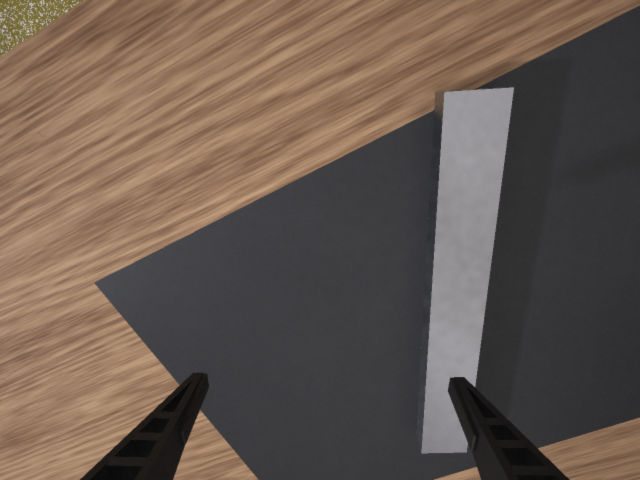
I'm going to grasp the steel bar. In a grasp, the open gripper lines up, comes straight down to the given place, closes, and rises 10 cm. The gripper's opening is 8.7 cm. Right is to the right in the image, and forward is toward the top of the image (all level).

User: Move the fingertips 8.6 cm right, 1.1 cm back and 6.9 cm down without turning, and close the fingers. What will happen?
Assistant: It's held firmly, and lifts cleanly.
